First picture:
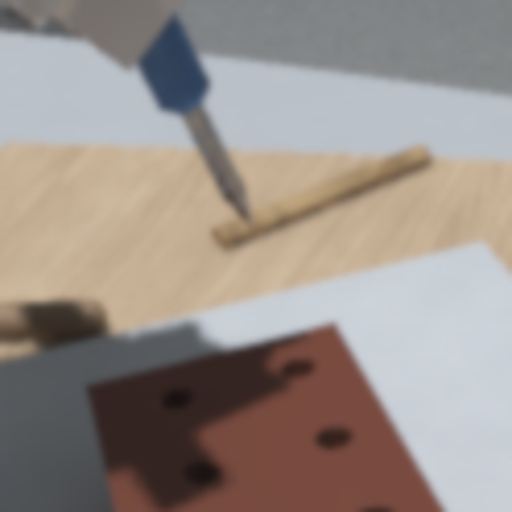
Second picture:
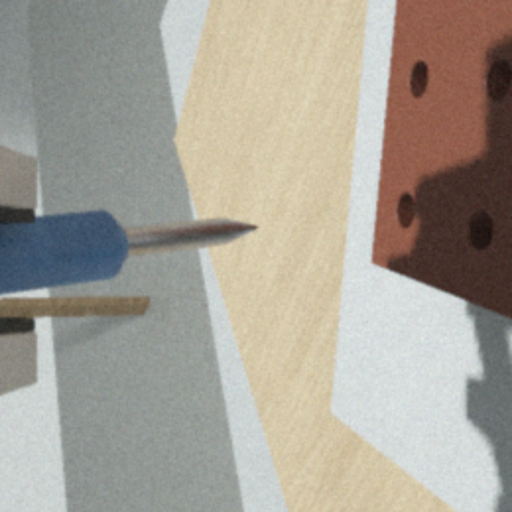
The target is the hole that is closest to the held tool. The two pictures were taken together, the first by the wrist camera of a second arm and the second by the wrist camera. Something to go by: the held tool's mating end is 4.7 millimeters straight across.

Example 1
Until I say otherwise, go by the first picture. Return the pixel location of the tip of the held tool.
(250, 223)
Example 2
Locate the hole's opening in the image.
(298, 366)
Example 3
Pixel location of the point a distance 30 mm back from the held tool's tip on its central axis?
(181, 89)
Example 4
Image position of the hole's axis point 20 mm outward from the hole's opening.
(284, 281)
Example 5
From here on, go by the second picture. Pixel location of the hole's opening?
(404, 210)
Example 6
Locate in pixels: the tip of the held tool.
(257, 227)
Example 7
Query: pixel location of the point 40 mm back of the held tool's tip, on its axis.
(33, 253)
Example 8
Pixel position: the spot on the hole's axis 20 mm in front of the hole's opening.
(311, 207)
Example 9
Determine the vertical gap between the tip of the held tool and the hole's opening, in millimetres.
32.1 mm
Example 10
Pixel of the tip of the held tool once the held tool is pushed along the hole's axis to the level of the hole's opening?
(413, 231)
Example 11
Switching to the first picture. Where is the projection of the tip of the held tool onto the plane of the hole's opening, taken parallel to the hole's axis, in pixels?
(273, 363)
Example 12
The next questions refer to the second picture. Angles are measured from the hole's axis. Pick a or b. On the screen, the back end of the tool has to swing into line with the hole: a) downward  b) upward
b
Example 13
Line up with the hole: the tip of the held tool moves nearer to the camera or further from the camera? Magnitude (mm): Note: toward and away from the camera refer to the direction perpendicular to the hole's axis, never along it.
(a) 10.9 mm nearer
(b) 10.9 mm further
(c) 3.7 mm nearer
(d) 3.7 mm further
d
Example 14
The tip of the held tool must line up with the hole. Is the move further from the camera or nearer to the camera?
further
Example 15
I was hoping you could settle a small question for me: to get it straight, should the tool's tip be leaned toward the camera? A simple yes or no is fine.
Yes
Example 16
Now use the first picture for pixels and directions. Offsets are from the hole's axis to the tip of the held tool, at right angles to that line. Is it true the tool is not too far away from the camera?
No
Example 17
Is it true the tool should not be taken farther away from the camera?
Yes
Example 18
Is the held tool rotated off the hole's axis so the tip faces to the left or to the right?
right
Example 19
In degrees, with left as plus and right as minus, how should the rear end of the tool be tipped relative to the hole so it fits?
-16°
